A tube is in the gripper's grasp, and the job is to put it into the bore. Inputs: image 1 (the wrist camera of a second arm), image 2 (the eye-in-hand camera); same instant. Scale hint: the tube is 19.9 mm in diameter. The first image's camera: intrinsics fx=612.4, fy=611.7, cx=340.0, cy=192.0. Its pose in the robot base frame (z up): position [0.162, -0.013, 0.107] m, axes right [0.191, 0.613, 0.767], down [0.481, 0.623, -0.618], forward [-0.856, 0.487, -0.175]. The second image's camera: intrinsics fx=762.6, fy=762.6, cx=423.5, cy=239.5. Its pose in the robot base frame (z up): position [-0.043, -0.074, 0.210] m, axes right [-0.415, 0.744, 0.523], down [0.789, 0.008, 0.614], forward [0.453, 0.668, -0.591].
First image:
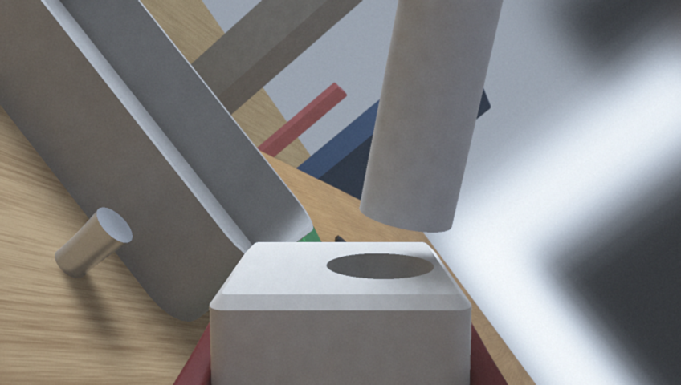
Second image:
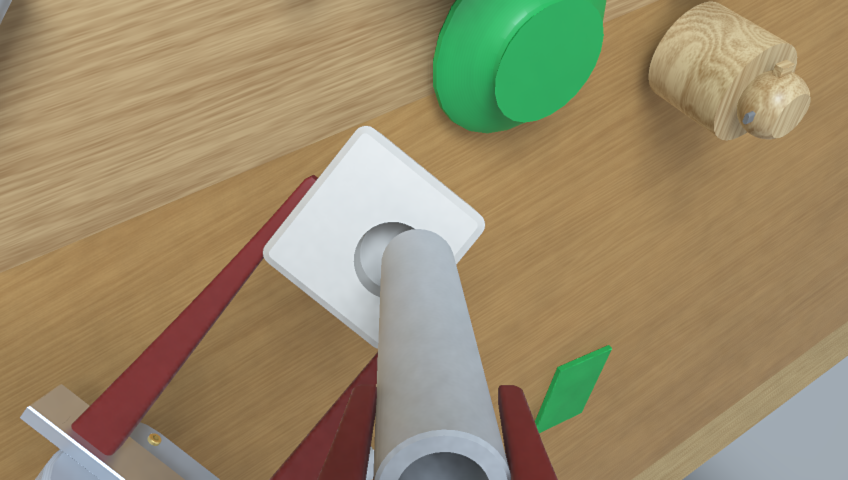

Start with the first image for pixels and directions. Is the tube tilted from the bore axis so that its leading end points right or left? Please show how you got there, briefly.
Leading end at (405, 216)
30 mm back along its center line: (434, 74)
If it were straight, that would be at (407, 72)
The difference has a component of 26.8 px right
At about 4.96 px/mm, that's 26.8 / 4.96 = 5.4 mm
Its tail end leans asin(5.4 / 30) = 10° that way, so its leading end points left
Answer: left

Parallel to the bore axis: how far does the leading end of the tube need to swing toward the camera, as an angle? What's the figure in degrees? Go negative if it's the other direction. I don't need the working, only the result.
6

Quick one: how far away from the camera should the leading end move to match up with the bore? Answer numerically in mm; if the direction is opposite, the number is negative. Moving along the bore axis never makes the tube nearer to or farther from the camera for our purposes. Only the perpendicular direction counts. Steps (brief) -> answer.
Leading end at (405, 216), bore at (379, 265)
Gap along the axis ≈ 9.4 mm
Pushed straight in, it lands at (404, 259)
Its miss has a component of 5.8 px away from the camera
Scale that way ≈ 1.12 px/mm
Offset = 5.8 / 1.12 = 5.2 mm
Answer: -5.2

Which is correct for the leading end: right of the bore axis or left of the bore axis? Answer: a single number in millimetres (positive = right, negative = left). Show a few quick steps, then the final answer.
Leading end at (405, 216), bore at (379, 265)
Gap along the axis ≈ 9.4 mm
Pushed straight in, it lands at (404, 259)
Its miss has a component of 24.9 px right
Scale that way ≈ 4.78 px/mm
Offset = 24.9 / 4.78 = 5.2 mm
Answer: 5.2
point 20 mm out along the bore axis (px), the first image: (380, 168)
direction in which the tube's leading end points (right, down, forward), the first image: [-0.17, 0.96, 0.24]
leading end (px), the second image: (418, 264)
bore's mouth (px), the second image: (392, 260)
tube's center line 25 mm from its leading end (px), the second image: (421, 297)
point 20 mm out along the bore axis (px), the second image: (388, 270)
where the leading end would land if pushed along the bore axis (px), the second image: (418, 260)
